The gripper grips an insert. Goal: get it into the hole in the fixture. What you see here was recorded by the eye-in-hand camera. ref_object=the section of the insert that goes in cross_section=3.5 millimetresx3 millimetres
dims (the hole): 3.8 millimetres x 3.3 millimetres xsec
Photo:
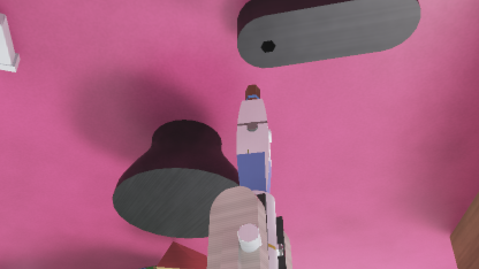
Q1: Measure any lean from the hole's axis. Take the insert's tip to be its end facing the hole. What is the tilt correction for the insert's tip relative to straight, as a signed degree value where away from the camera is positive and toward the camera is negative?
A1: -4°
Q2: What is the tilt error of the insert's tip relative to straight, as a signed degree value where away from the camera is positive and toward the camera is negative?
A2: +4°
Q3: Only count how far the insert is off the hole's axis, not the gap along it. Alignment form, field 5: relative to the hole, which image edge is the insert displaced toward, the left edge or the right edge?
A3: Left edge
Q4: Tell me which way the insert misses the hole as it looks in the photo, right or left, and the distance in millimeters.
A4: Left, 4.2 millimeters
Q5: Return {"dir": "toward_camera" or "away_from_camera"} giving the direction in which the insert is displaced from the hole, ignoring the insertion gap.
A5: {"dir": "away_from_camera"}
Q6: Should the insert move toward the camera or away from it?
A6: toward
